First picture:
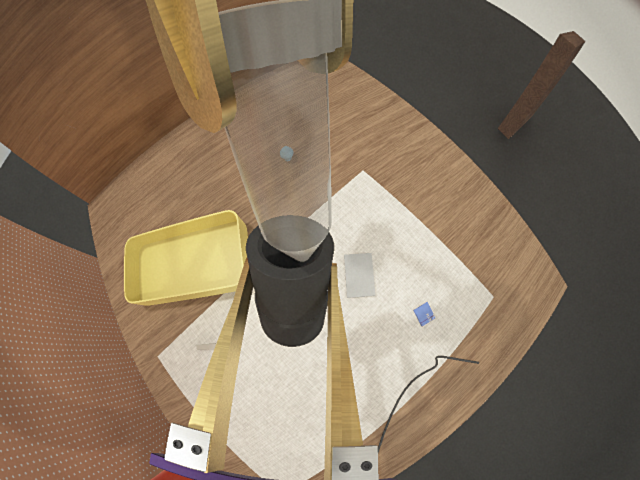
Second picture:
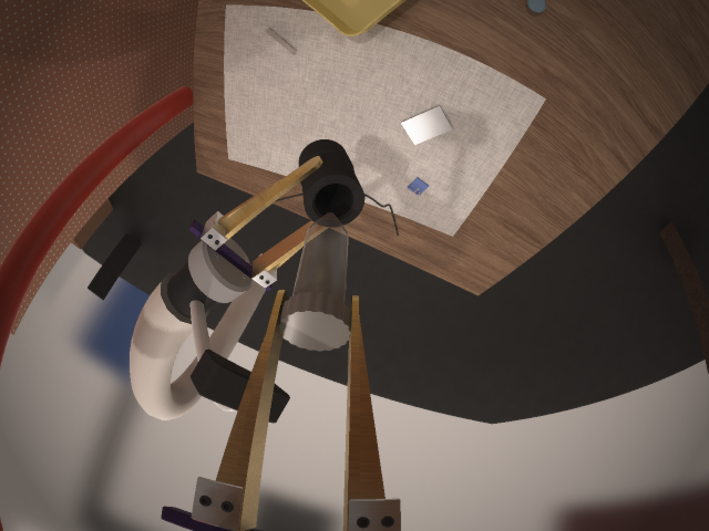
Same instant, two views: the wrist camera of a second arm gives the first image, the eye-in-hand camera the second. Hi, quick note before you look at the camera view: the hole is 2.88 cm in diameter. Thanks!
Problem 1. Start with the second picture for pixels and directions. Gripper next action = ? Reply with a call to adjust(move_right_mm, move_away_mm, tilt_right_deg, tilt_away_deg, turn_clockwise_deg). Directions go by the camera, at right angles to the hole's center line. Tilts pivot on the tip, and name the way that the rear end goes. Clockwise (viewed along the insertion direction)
adjust(5.6, -9.6, 12, 2, 0)
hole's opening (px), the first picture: [290, 243]
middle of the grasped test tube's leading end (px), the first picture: [302, 255]
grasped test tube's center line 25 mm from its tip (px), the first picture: [295, 221]
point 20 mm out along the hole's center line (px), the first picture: [289, 211]
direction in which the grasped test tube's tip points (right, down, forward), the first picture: [0.05, 0.57, 0.82]
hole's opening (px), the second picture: [334, 202]
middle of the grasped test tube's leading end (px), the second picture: [330, 216]
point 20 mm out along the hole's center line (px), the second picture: [339, 217]
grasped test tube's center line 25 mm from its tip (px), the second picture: [327, 236]
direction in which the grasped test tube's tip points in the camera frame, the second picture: [0.02, -0.68, 0.73]
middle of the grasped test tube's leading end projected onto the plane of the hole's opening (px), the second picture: [330, 215]
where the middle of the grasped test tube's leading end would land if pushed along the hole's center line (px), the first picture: [302, 257]
